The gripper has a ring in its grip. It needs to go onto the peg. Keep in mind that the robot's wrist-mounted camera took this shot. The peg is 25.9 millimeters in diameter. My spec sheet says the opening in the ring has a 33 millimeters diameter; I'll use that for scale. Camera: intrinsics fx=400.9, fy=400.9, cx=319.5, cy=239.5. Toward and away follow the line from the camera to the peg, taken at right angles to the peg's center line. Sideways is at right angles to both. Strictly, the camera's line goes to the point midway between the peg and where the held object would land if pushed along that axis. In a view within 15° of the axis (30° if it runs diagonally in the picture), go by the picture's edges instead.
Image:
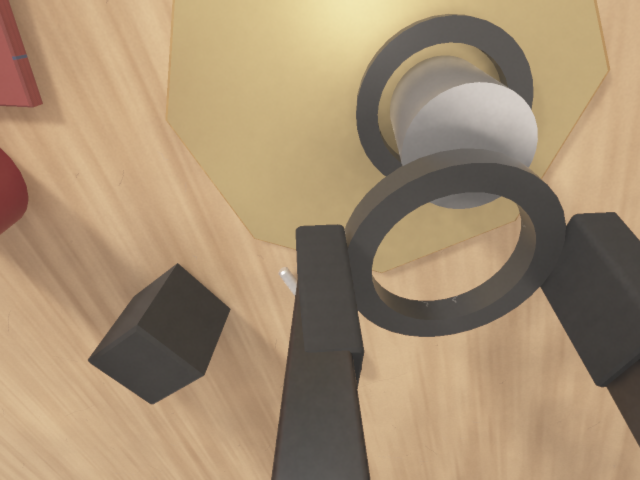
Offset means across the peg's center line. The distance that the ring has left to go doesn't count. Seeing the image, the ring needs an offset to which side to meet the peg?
The right

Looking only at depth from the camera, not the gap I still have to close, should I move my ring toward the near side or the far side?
Toward the near side.

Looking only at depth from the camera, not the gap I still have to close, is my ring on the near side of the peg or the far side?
It's on the far side.

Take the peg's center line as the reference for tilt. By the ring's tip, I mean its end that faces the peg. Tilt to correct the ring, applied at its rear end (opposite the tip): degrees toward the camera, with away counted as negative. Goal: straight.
8°

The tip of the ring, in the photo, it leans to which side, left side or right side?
left

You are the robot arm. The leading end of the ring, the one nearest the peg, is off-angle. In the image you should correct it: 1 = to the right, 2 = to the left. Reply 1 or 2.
1
